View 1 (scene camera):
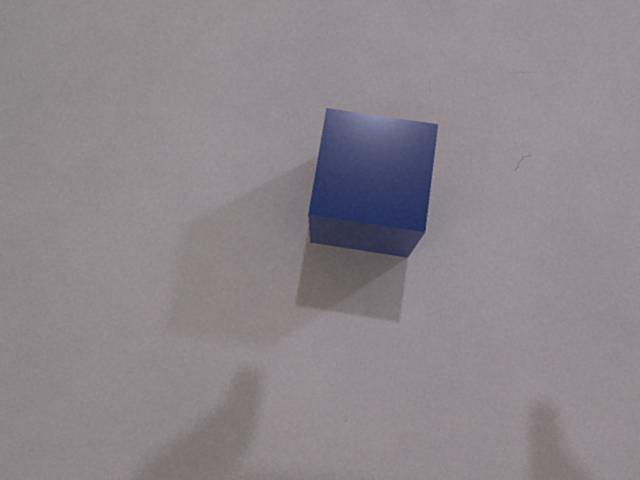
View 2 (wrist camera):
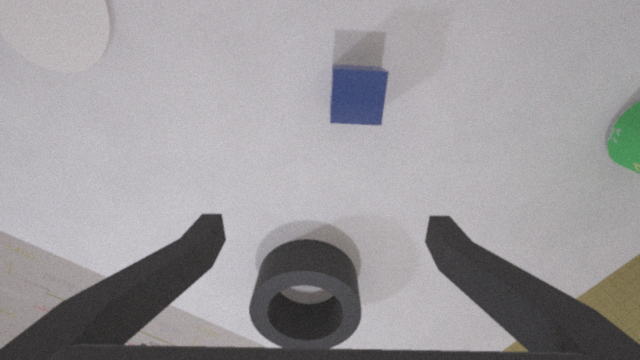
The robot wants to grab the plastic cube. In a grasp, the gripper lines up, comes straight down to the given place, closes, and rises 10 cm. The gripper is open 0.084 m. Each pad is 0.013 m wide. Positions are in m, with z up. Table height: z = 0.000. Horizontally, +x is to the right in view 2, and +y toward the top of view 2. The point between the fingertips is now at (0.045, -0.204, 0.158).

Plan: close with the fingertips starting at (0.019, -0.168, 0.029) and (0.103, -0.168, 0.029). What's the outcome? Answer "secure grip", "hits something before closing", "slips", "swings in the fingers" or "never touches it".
secure grip
